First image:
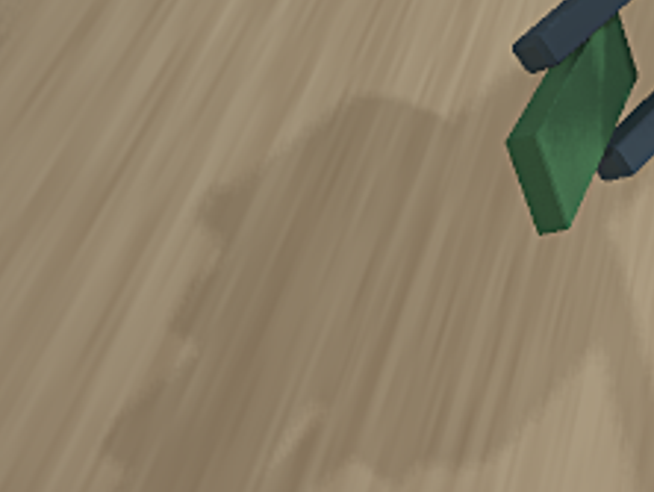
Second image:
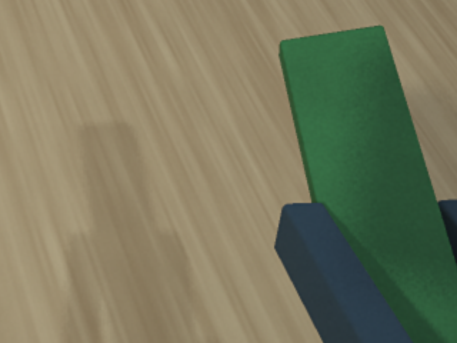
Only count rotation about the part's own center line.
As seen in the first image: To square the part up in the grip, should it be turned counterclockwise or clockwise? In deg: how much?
counterclockwise, 16°
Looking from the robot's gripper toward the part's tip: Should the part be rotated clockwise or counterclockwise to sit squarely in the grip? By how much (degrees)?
clockwise, 16°
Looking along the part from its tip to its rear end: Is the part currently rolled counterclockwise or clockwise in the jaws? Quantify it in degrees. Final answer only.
clockwise, 16°
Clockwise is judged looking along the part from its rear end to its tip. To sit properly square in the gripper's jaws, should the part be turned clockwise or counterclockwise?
clockwise
